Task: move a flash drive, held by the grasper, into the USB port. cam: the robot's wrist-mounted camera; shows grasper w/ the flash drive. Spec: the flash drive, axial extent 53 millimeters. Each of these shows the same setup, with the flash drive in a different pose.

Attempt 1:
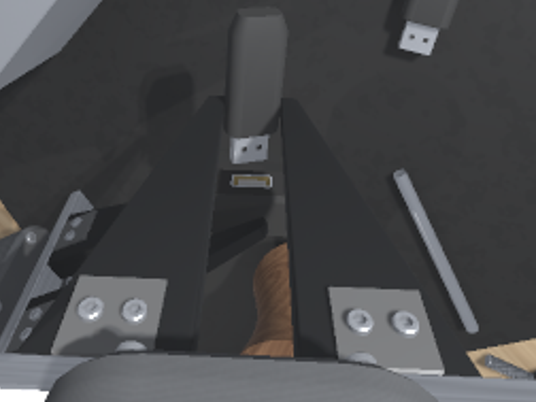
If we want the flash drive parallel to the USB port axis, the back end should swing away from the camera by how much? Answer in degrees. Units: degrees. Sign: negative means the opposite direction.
-0.1
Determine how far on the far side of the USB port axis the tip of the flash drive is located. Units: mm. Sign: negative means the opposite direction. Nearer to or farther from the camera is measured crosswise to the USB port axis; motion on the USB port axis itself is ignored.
2
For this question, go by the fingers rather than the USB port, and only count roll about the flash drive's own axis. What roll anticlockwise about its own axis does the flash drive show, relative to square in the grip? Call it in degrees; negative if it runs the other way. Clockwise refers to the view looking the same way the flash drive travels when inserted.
20.2
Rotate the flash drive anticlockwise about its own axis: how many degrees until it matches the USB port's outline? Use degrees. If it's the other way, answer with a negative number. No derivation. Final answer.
-20.2
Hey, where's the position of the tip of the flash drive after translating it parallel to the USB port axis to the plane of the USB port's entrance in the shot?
(247, 176)

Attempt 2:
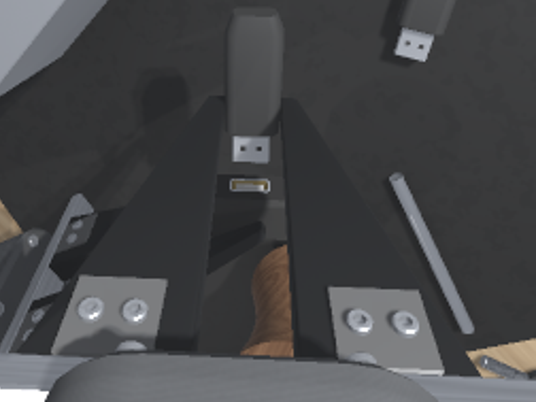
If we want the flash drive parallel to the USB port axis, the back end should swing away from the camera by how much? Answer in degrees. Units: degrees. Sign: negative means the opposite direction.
0.0
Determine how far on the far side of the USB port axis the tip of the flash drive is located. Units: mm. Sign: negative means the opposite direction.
0
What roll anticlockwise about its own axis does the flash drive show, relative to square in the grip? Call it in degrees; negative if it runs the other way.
0.0
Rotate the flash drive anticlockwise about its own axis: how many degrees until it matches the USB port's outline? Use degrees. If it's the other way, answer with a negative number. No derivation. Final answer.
0.0
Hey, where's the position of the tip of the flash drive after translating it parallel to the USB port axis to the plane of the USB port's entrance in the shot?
(250, 185)
